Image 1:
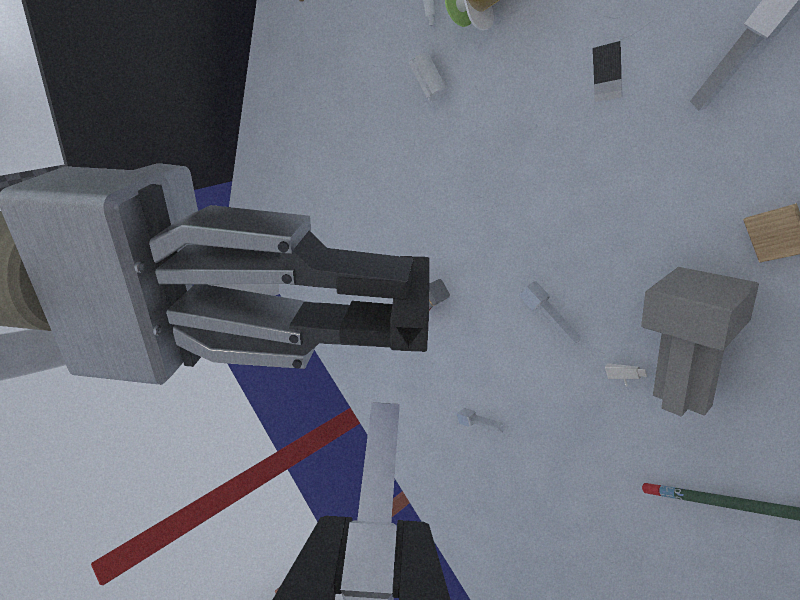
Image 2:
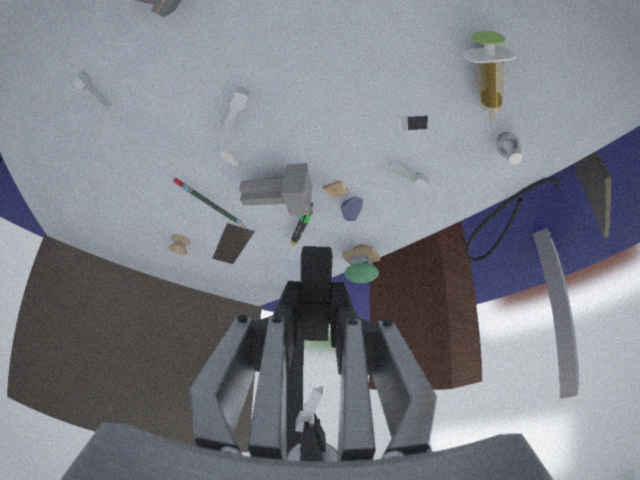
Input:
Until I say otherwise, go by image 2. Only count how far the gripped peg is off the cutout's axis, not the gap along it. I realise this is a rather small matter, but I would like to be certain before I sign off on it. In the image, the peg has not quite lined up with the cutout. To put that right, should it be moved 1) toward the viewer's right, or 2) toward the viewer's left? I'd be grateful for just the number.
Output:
2
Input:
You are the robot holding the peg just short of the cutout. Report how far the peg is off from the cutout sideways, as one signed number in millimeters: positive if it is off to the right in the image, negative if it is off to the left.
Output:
+5 mm
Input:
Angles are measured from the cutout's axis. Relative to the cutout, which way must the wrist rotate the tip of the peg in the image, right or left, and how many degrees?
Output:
Left, 14.1 degrees
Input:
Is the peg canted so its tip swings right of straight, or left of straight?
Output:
Right
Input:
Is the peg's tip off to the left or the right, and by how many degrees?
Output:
The right, 14.1°
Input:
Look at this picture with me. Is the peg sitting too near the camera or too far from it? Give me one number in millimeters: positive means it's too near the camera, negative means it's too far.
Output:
+6 mm
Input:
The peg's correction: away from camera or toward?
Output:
Away from the camera.
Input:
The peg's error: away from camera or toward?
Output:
Toward the camera.
